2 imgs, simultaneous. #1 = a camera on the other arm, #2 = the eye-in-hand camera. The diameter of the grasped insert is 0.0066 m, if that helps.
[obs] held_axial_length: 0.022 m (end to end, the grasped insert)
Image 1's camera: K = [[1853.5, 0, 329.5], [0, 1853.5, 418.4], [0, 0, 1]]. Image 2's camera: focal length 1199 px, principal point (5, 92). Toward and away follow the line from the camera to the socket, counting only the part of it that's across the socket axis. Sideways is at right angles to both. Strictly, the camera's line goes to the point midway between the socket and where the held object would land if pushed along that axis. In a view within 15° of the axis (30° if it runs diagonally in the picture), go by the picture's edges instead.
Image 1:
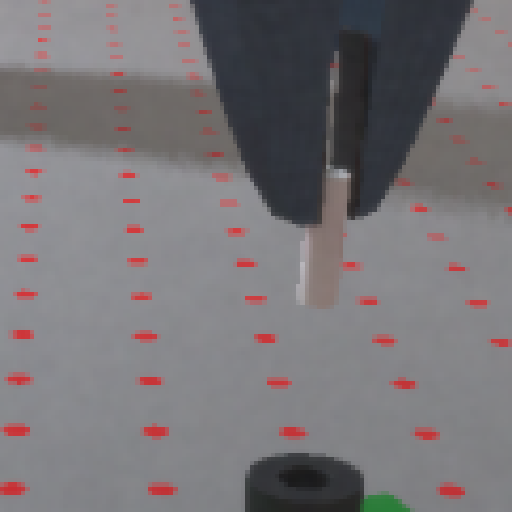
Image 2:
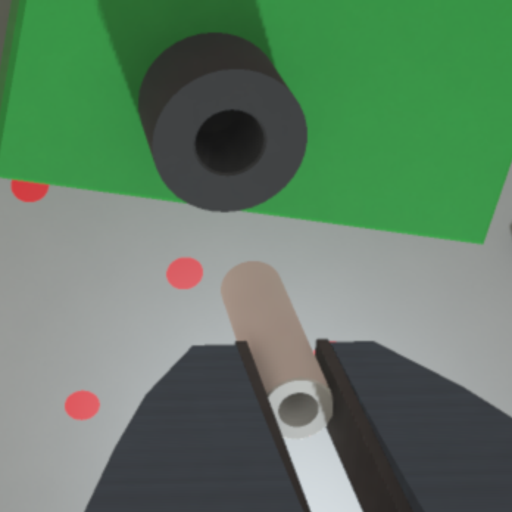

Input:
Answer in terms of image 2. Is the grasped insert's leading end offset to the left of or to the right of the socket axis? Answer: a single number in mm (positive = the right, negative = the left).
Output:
-5
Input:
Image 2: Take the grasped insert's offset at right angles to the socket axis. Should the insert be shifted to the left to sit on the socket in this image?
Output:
No
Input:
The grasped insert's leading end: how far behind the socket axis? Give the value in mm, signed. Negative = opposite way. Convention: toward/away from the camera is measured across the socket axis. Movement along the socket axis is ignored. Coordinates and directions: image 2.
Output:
2
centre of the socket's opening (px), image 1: (305, 477)
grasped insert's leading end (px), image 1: (317, 301)
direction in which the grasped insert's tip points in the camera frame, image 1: [-0.10, 0.92, 0.38]
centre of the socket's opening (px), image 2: (229, 142)
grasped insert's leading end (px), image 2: (251, 288)
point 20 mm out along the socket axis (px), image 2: (264, 213)
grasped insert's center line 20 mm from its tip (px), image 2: (293, 396)
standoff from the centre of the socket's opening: 30 mm
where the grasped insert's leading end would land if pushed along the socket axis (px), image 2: (202, 169)
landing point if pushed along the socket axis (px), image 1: (306, 465)
